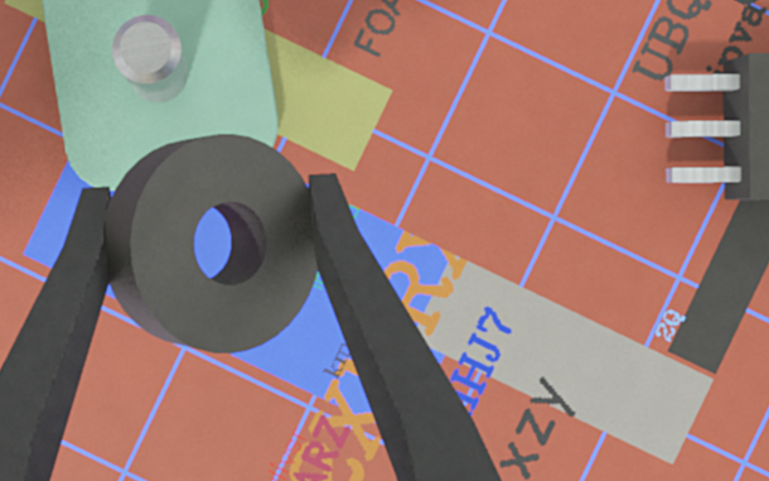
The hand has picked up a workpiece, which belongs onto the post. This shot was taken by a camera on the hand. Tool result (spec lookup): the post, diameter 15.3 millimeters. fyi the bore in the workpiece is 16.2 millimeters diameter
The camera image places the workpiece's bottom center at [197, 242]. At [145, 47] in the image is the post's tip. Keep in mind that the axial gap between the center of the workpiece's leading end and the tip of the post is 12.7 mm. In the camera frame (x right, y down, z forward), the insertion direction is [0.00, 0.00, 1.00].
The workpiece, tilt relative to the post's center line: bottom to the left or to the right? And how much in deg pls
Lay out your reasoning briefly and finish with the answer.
Bottom at [197, 242]
10 mm back along its center line: [220, 243]
If it were straight, that would be at [195, 243]
The difference has a component of 25.5 px to the right
At about 5.09 px/mm, that's 25.5 / 5.09 = 5.0 mm
Its tail end leans asin(5.0 / 10) = 30° that way, so its bottom points to the left
=> 30 degrees left
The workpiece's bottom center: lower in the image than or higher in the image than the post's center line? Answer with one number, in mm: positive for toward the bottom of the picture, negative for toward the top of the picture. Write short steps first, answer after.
Bottom at [197, 242], post at [145, 47]
Gap along the axis ≈ 12.7 mm
Pushed straight on, it lands at [199, 240]
Its miss has a component of 193.3 px toward the bottom of the picture
Scale that way ≈ 4.55 px/mm
Offset = 193.3 / 4.55 = 42.5 mm
=> +42.5
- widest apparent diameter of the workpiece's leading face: 205 px
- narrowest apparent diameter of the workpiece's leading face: 181 px
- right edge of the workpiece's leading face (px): [283, 241]
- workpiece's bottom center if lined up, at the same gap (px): [140, 36]
